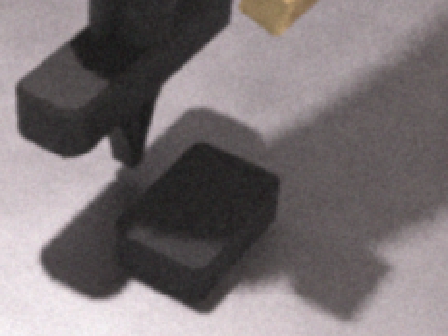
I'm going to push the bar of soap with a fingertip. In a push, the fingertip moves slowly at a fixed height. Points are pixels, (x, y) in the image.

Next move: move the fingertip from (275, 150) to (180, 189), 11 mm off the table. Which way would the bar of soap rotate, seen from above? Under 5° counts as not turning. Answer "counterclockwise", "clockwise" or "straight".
counterclockwise
